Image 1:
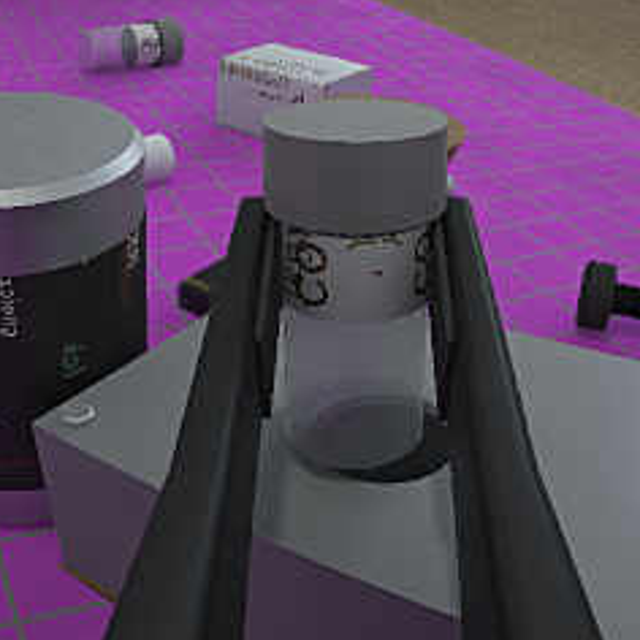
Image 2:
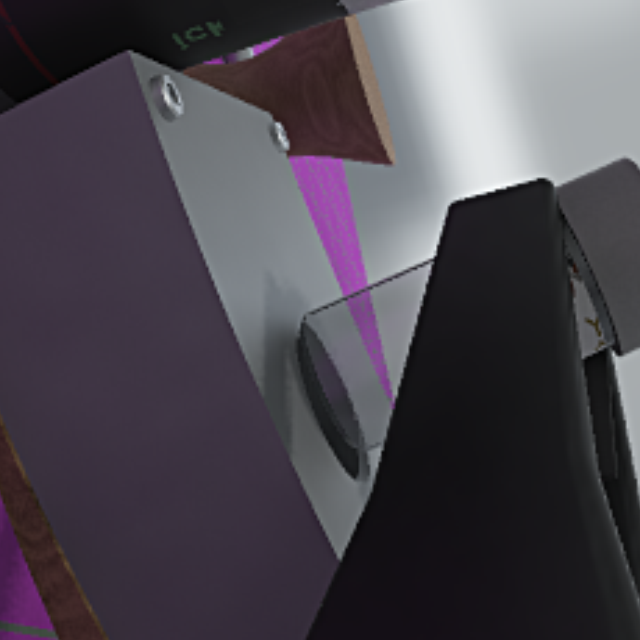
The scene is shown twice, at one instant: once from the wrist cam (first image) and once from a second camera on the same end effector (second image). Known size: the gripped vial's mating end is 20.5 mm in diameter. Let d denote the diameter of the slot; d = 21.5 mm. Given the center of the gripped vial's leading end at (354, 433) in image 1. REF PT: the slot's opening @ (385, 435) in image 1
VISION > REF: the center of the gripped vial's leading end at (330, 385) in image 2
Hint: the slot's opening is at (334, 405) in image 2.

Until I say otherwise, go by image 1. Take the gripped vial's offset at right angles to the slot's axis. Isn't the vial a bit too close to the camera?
Yes
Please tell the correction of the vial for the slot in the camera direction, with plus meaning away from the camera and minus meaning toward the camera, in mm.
+2 mm
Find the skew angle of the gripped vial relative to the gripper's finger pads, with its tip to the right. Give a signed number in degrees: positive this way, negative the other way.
0
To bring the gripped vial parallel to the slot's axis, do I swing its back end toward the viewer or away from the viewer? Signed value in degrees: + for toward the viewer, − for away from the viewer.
2
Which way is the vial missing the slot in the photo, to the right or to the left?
It's missing it to the left.
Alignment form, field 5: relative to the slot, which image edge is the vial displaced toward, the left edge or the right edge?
Left edge
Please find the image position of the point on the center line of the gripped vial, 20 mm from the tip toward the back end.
(354, 317)
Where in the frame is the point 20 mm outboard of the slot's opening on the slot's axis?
(388, 323)
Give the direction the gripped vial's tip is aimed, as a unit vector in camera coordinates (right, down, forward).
[0.00, 0.96, 0.27]
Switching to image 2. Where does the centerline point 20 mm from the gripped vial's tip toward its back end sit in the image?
(464, 327)
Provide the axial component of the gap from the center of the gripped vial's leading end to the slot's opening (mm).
2
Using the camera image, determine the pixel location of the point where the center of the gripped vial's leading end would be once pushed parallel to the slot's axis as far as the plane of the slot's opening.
(319, 389)
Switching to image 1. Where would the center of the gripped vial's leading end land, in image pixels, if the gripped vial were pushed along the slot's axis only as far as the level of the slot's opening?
(354, 442)
